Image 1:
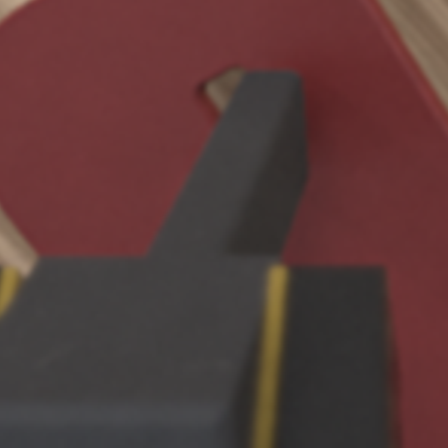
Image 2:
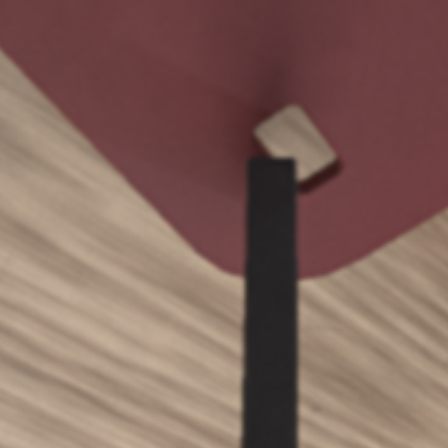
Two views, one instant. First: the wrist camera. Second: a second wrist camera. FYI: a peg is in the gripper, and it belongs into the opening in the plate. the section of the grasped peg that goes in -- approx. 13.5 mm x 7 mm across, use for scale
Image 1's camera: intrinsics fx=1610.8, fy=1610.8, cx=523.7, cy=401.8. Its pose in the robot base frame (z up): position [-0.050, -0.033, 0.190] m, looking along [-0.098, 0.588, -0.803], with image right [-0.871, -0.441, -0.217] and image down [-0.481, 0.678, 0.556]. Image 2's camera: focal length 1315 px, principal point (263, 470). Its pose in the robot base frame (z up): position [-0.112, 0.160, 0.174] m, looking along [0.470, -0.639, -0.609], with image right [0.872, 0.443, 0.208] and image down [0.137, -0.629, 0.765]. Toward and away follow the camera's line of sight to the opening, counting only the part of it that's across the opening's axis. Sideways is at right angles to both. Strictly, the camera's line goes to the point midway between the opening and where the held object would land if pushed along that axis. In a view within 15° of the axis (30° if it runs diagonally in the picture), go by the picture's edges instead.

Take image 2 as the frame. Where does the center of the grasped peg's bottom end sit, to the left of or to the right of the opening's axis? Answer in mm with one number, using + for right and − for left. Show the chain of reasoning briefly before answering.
Tip at (271, 186), opening at (298, 151)
Gap along the axis ≈ 3.6 mm
Pushed straight in, it lands at (266, 170)
Its miss has a component of 36.5 px left
Scale that way ≈ 7.02 px/mm
Offset = 36.5 / 7.02 = 5.2 mm
=> -5.2
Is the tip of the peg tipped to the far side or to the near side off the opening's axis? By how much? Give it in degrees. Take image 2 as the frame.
Near side, 3°
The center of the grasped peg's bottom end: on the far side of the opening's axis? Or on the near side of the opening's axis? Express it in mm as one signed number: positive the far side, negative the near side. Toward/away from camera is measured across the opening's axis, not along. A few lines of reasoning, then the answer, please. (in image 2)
Image 2: tip at (271, 186), opening at (298, 151)
Image 1: tip at (276, 126), opening at (251, 129)
Let g be the gap along the axis, d the offset away from image 2's camera, and s the offset to the right in image 2
s ≈ -5.2 mm
In image 2 it looks 3.1 mm out along the axis: 0.64 g + 0.77 d + 0.02 s = 3.1
In image 1 it looks -2.2 mm out along the axis: 0.55 g - 0.46 d + 0.7 s = -2.2
Solving: g = 3.6 mm, d = 1.2 mm
=> 1.2
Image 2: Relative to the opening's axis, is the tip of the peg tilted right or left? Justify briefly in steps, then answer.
Tip at (271, 186)
30 mm back along its center line: (270, 356)
If it were straight, that would be at (321, 334)
The difference has a component of 56.0 px left
At about 7.76 px/mm, that's 56.0 / 7.76 = 7.2 mm
Its tail end leans asin(7.2 / 30) = 14° that way, so its tip points right
=> Right
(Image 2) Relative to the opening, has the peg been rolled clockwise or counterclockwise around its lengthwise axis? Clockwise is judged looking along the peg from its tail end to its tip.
Clockwise
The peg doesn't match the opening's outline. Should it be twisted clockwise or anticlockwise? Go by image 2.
anticlockwise
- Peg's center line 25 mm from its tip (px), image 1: (243, 202)
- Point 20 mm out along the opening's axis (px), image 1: (186, 207)
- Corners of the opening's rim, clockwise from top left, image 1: (192, 92), (241, 65), (309, 166), (261, 190)
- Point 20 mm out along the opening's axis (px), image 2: (332, 244)
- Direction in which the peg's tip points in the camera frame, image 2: [0.01, -0.85, 0.52]
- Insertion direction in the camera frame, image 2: [-0.21, -0.77, 0.61]
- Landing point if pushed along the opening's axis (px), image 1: (287, 113)
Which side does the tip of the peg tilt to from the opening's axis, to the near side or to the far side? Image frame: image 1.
Far side
